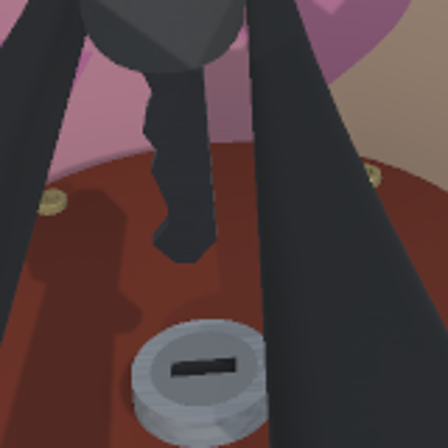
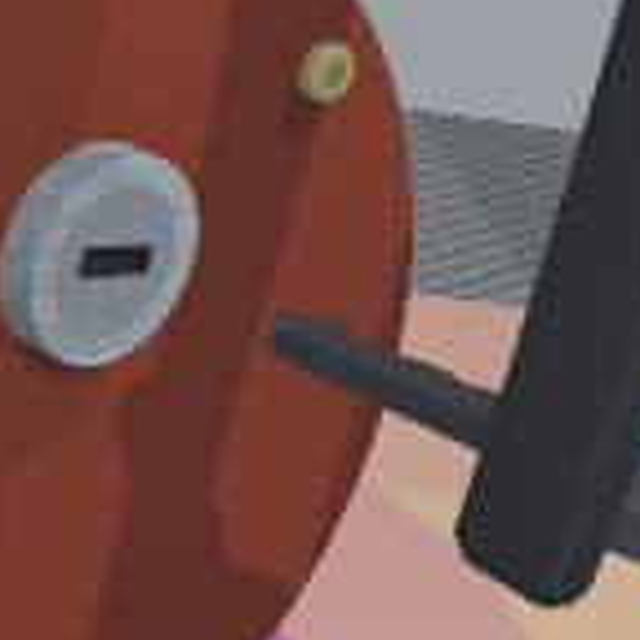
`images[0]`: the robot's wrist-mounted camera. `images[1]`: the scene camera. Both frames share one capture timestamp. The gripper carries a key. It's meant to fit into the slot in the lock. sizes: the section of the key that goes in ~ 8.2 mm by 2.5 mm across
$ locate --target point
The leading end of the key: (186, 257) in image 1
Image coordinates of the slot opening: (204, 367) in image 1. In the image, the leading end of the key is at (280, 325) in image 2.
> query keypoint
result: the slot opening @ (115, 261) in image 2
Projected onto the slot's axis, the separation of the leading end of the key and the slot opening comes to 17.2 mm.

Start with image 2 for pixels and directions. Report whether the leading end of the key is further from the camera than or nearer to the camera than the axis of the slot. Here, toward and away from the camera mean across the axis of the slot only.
Further
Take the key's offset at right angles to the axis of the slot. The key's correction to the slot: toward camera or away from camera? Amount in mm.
Toward camera, 1 mm.
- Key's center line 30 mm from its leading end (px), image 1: (167, 43)
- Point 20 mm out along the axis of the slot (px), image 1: (192, 234)
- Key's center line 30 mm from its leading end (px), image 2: (594, 469)
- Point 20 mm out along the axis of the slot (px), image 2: (296, 345)
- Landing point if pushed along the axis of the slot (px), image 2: (125, 254)
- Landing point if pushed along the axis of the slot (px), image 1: (196, 371)
